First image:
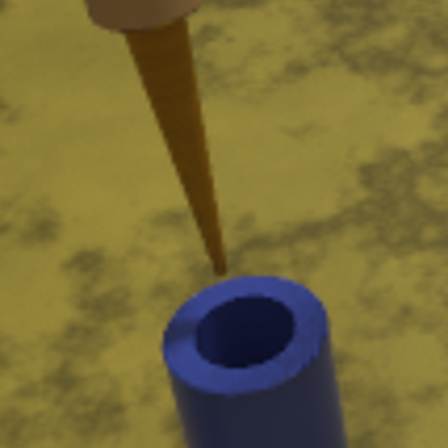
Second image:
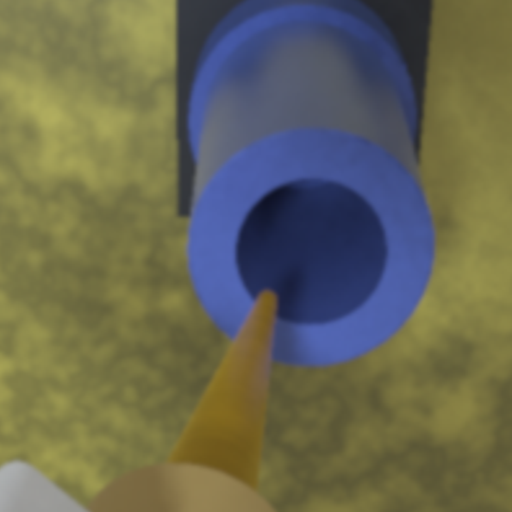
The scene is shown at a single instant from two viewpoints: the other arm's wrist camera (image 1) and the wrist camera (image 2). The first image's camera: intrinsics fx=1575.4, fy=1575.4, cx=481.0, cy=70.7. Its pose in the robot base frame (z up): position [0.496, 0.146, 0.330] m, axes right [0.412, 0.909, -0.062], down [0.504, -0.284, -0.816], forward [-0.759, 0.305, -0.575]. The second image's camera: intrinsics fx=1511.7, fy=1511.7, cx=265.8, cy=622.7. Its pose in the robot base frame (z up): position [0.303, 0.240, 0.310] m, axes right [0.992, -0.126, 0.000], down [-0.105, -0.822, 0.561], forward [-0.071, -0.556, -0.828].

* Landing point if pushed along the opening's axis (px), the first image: (230, 314)
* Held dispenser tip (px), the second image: (267, 299)
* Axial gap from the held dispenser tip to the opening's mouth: 9.5 mm
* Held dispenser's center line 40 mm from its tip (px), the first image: (165, 63)

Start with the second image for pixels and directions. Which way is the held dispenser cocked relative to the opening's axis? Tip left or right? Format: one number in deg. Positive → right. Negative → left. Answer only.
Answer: 8

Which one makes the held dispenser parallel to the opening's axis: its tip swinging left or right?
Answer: Left
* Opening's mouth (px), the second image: (311, 253)
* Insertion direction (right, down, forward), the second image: [0.00, -0.56, 0.83]

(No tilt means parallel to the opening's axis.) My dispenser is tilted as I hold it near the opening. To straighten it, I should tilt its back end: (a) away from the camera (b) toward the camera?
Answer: b

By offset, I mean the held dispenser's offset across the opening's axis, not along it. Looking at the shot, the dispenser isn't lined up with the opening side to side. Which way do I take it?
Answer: Right

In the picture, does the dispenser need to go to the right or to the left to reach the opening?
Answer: It needs to go to the right.
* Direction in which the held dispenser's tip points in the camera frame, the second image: [0.13, -0.59, 0.80]
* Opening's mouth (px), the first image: (245, 331)

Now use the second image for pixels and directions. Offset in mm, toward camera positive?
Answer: -1.4 mm
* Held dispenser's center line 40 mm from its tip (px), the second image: (207, 491)
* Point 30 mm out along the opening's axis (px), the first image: (216, 193)
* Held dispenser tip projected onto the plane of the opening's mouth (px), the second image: (267, 267)
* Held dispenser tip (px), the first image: (221, 272)

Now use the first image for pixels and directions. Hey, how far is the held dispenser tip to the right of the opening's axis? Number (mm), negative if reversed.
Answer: -1.8

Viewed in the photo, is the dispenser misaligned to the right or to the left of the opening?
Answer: Left
